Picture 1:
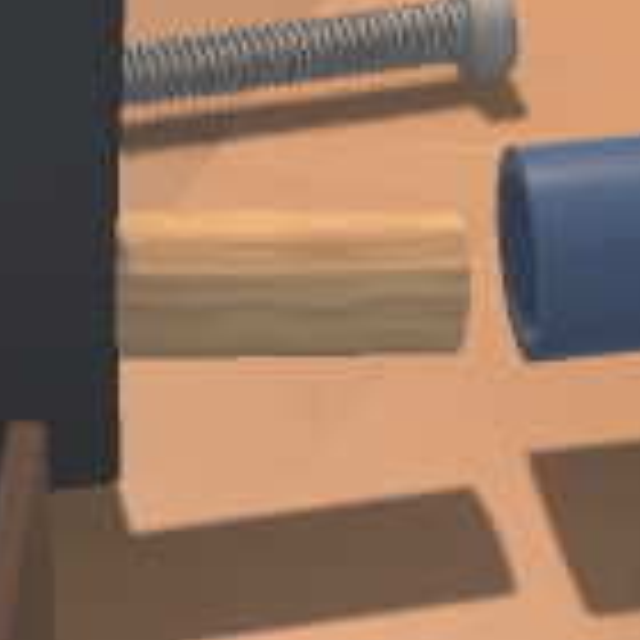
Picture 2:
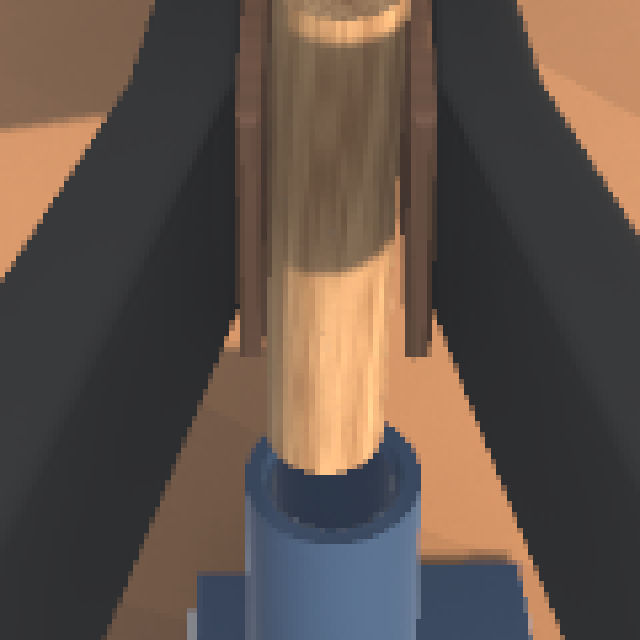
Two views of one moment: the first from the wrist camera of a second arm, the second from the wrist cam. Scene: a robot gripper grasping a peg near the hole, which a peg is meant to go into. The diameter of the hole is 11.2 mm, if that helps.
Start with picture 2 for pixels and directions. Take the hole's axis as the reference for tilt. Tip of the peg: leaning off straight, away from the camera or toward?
Away
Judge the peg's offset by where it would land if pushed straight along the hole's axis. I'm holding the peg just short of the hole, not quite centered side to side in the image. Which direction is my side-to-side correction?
Rightward.
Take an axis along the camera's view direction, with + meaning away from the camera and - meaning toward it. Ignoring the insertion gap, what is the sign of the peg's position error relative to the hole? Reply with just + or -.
+
